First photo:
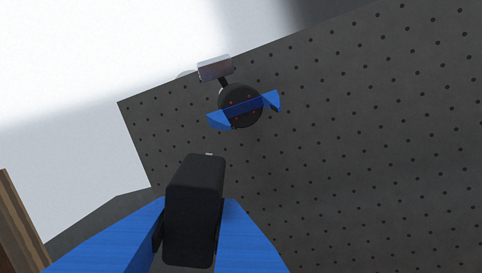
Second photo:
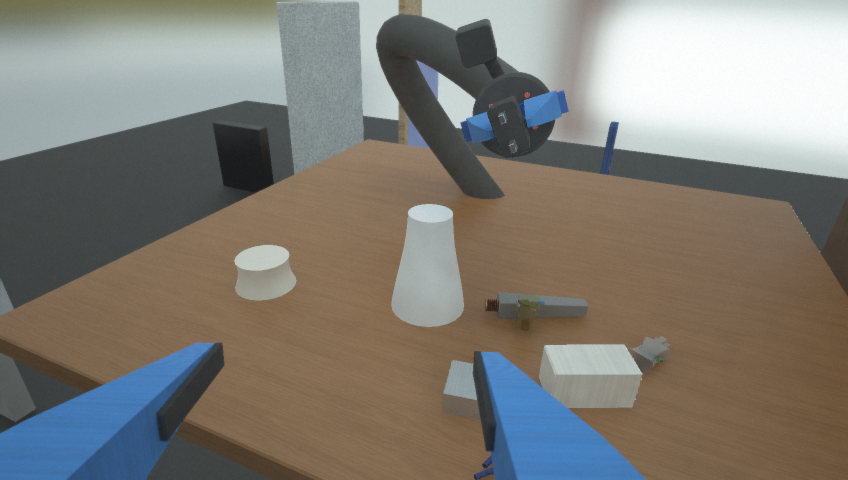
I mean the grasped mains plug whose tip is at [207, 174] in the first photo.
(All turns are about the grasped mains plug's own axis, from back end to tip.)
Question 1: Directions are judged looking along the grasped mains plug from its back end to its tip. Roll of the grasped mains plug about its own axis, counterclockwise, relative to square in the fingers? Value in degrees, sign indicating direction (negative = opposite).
-5

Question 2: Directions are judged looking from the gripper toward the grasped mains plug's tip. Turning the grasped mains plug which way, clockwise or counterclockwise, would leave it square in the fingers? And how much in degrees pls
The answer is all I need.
5° counterclockwise
